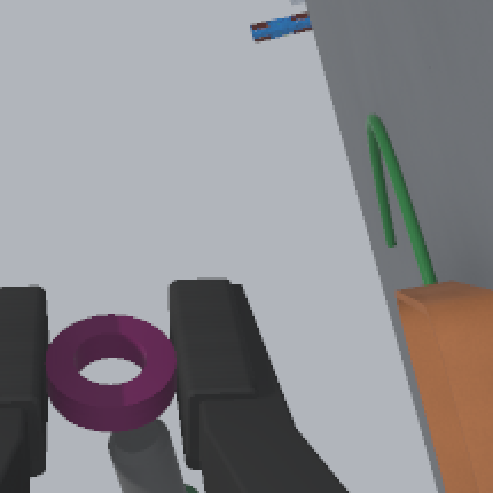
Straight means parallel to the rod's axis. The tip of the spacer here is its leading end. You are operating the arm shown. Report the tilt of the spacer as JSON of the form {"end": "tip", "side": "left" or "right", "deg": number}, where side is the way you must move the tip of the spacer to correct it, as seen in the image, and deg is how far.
{"end": "tip", "side": "right", "deg": 12}
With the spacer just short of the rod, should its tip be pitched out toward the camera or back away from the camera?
Out toward the camera
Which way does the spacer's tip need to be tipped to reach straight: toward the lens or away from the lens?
Toward the lens, by 3°.
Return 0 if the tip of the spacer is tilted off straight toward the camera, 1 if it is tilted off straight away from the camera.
1
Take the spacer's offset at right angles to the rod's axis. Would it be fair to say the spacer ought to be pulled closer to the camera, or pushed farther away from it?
pulled
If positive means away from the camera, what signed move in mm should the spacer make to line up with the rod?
-1.0 mm
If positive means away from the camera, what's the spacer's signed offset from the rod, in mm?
+1.0 mm
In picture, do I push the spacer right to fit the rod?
Yes
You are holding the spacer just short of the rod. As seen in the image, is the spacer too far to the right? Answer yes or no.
No
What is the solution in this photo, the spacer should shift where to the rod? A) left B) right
B
